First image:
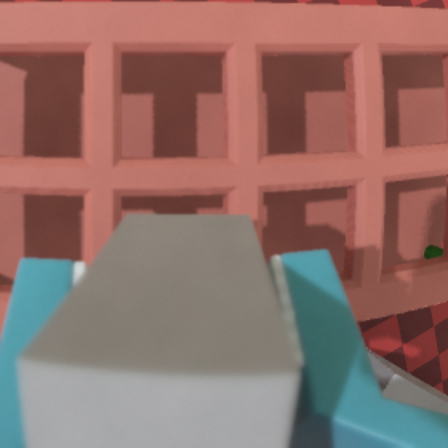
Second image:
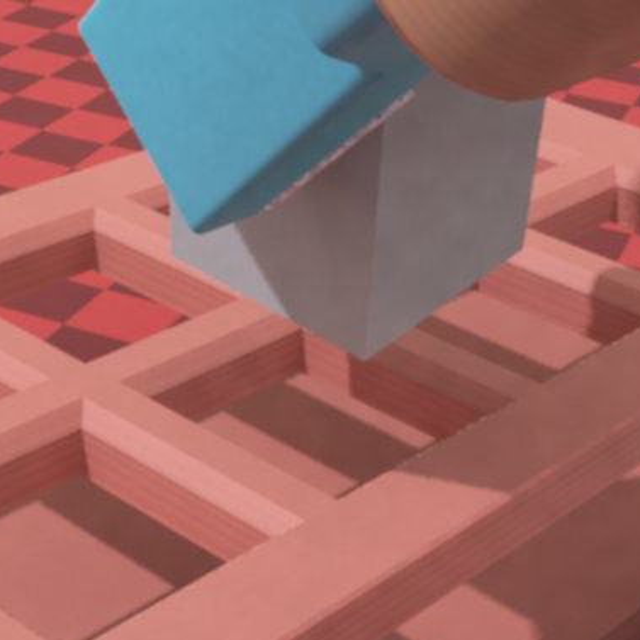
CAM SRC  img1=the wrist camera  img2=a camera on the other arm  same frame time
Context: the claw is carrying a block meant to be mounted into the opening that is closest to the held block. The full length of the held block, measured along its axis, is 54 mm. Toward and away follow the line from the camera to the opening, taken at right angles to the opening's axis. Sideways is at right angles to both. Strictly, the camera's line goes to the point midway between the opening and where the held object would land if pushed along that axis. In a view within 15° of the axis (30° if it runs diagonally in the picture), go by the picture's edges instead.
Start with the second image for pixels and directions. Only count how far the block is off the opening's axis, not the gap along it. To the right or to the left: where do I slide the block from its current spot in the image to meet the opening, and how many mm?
To the left, 1.0 mm

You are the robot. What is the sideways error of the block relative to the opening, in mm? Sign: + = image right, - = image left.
+1.0 mm

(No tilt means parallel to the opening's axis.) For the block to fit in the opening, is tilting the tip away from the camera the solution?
No

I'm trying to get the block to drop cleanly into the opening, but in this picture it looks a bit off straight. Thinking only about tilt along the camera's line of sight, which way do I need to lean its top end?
Away from the camera

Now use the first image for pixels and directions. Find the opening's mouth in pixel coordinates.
(175, 249)

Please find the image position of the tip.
(187, 270)

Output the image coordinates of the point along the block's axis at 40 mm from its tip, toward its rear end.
(167, 390)

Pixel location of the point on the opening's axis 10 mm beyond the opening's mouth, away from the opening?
(181, 261)

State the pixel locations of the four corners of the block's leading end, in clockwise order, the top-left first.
(127, 212), (249, 213), (244, 322), (128, 320)

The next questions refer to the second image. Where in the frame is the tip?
(346, 255)

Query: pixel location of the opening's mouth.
(318, 390)

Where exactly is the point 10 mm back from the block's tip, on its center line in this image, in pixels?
(353, 158)

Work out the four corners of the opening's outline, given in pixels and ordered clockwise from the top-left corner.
(145, 382), (304, 312), (489, 398), (336, 484)

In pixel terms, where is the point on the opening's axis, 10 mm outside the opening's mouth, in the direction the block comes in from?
(330, 294)

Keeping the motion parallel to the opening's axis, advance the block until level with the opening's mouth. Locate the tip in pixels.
(329, 391)

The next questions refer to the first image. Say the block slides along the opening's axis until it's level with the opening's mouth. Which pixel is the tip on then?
(179, 252)

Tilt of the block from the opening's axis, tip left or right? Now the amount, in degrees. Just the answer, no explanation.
Right, 11°

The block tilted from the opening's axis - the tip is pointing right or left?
Right
